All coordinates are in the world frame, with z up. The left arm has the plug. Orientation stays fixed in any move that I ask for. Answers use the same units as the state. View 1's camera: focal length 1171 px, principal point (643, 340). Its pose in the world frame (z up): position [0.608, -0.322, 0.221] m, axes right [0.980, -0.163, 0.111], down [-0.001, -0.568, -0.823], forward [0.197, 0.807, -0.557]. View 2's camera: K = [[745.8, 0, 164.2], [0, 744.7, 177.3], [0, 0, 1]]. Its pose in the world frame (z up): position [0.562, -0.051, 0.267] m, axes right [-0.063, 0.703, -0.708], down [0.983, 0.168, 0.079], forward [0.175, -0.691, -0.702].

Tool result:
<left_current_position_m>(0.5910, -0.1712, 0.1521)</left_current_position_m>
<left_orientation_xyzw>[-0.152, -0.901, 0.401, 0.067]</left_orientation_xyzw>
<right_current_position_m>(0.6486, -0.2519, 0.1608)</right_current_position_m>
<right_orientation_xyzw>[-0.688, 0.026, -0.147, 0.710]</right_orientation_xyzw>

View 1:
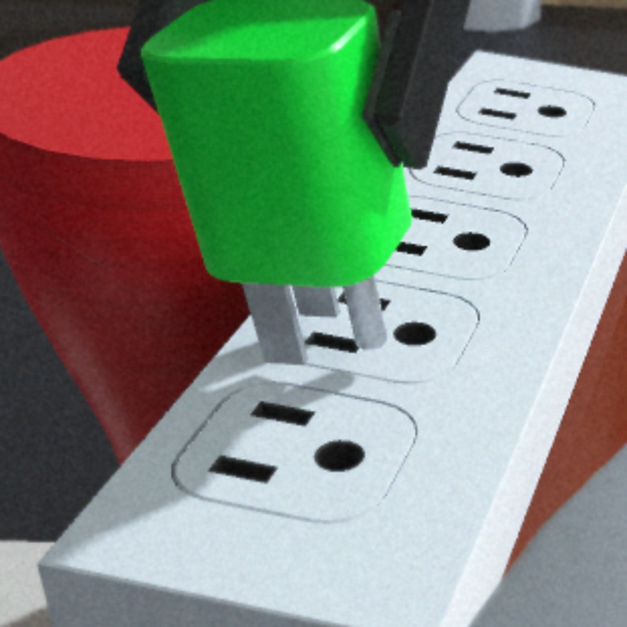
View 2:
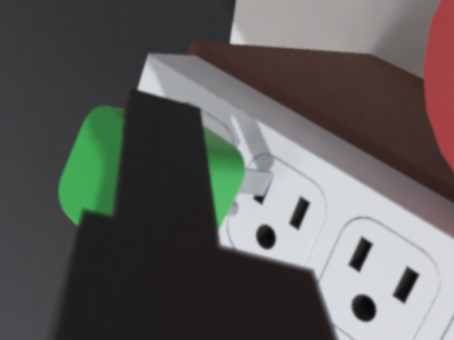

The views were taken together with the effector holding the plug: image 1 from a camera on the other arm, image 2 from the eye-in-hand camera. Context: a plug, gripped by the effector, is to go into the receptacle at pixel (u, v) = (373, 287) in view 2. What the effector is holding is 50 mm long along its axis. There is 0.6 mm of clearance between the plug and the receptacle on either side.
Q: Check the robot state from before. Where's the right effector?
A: (0.6486, -0.2519, 0.1608)
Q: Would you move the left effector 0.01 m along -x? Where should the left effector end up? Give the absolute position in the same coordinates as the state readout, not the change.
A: (0.5810, -0.1712, 0.1521)
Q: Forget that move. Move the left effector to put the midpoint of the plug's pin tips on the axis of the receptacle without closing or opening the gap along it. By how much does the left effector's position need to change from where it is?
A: (0.0168, 0.0385, 0.0000)
